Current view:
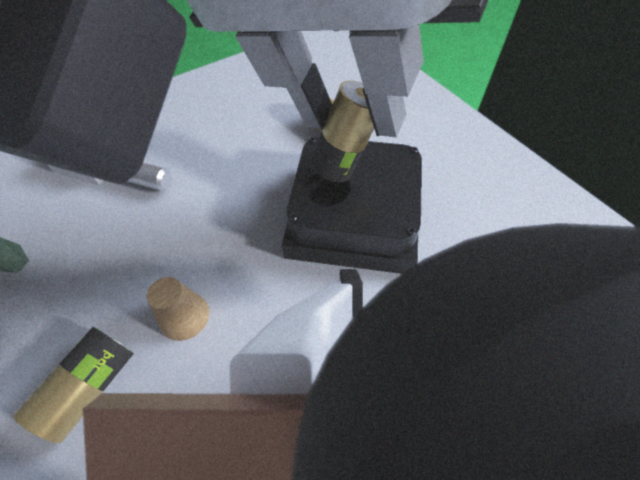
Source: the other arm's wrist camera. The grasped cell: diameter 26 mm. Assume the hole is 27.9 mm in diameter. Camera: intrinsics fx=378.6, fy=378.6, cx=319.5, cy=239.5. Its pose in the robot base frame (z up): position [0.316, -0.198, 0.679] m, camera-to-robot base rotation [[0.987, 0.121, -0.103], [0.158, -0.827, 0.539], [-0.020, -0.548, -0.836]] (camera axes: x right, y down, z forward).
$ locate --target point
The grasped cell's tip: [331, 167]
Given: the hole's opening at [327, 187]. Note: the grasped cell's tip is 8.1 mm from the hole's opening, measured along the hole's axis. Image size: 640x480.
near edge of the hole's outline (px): [327, 205]
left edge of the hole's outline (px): [305, 187]
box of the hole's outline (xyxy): [305, 171, 350, 205]
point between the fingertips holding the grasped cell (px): [354, 122]
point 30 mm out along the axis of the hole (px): [327, 151]
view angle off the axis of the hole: 41°
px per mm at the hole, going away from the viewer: 1.2
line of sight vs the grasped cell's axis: 54°
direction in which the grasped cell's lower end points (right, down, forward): [-0.31, 0.61, 0.72]
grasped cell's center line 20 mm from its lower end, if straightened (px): [331, 142]
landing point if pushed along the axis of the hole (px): [331, 176]

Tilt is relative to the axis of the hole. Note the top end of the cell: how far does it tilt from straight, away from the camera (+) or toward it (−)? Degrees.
7°

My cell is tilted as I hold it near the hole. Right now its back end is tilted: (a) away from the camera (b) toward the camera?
a

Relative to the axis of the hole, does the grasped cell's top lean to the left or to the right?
right

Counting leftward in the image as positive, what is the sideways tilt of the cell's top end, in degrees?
-19°

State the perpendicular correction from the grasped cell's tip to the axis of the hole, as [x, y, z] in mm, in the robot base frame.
[-0.6, -9.2, 0.0]

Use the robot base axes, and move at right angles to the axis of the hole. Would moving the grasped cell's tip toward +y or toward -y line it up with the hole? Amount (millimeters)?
-y, 9.2 mm

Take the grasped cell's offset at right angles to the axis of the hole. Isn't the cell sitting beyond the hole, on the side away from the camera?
Yes

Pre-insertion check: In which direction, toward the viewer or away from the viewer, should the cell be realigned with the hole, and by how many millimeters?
Toward the viewer, 9.0 mm

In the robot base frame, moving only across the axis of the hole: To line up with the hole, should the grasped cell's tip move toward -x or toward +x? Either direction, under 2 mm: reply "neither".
neither

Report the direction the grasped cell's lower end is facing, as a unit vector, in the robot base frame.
[-0.31, -0.17, -0.94]

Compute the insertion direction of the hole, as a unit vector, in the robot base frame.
[0.00, 0.00, -1.00]
